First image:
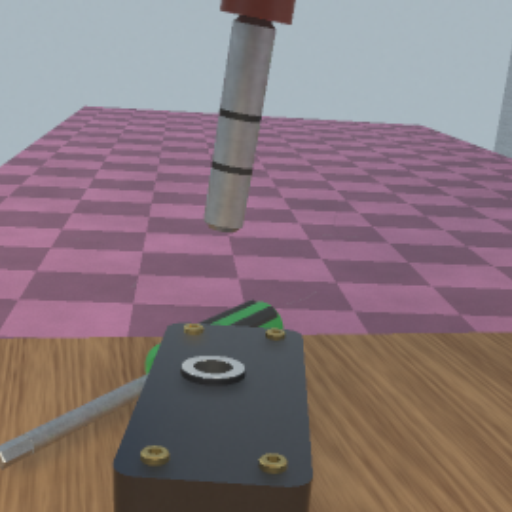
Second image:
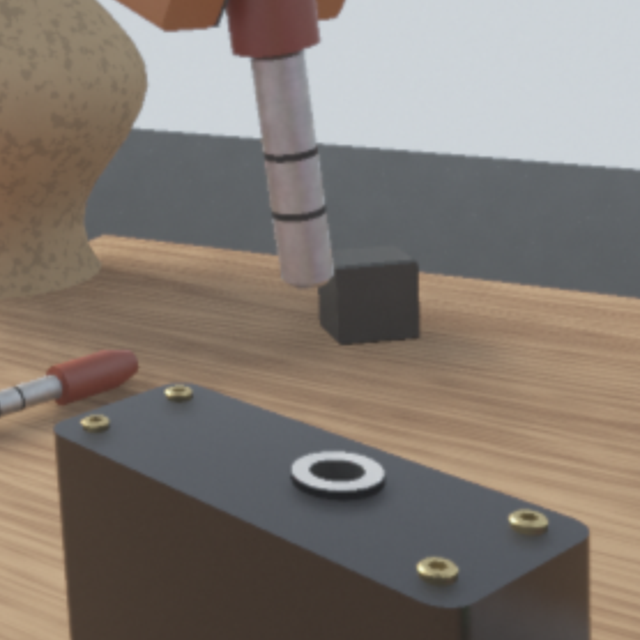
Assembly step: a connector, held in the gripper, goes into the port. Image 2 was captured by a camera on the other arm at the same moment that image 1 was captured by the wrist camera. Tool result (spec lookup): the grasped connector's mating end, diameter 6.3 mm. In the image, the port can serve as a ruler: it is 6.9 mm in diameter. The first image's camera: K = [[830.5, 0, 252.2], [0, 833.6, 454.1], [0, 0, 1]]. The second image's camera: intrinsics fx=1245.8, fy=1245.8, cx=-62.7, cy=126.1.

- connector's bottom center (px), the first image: (222, 228)
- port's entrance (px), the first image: (213, 366)
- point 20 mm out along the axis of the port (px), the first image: (217, 251)
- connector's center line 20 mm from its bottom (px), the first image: (243, 93)
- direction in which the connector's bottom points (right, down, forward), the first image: [-0.17, 0.88, 0.45]
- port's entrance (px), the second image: (337, 470)
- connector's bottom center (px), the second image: (308, 282)
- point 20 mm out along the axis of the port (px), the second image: (330, 317)
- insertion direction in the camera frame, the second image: [0.09, 0.99, 0.15]
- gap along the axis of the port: 24 mm
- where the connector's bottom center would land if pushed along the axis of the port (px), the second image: (317, 466)
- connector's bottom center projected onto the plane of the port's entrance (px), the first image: (216, 372)
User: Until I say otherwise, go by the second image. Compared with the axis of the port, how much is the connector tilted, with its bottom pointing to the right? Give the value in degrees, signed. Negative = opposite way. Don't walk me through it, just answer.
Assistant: 5
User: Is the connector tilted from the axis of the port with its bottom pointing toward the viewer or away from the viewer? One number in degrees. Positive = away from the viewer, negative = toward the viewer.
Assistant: 5
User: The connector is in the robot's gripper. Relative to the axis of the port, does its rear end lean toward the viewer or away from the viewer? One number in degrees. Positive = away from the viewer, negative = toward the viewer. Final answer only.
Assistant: -5
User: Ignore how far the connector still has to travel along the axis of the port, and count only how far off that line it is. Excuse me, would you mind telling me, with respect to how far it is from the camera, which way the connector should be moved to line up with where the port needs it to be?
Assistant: Nearer the camera
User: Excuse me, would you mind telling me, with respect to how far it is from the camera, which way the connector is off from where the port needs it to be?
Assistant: Too far from the camera
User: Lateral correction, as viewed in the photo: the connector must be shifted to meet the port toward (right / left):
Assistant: Right
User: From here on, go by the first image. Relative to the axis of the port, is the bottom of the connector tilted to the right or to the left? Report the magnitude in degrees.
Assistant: 7° left
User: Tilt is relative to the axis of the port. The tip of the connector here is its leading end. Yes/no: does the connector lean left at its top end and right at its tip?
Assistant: no
